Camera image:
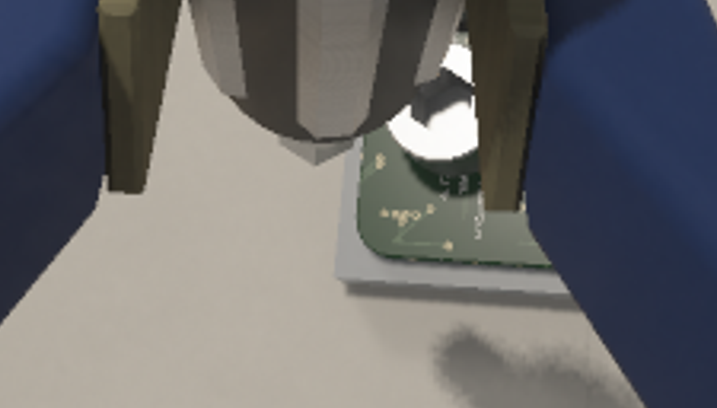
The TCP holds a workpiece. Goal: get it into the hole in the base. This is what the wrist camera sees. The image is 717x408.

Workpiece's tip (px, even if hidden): (317, 126)
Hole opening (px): (441, 100)
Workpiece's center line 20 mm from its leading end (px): (319, 80)
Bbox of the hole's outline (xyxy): [409, 67, 472, 134]
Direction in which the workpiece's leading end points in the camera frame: [-0.06, 0.29, 0.95]
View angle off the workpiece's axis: 13 degrees
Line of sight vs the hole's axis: 17 degrees
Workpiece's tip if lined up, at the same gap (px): (364, 5)
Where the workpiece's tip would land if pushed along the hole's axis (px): (405, 196)

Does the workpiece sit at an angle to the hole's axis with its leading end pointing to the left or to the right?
Left

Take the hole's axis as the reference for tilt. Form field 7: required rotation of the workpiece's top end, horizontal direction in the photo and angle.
Left, 16°

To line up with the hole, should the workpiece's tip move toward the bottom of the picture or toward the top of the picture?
Up

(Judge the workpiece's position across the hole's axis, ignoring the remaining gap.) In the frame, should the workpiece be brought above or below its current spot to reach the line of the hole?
Above

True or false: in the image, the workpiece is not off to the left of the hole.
False

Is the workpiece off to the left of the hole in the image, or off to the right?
It's off to the left.

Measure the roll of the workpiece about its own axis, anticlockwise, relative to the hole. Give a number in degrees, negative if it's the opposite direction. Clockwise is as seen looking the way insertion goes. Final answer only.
3

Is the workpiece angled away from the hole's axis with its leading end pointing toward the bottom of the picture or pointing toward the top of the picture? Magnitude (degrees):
1 degree down

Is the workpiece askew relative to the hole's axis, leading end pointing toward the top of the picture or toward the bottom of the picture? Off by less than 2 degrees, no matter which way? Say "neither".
neither
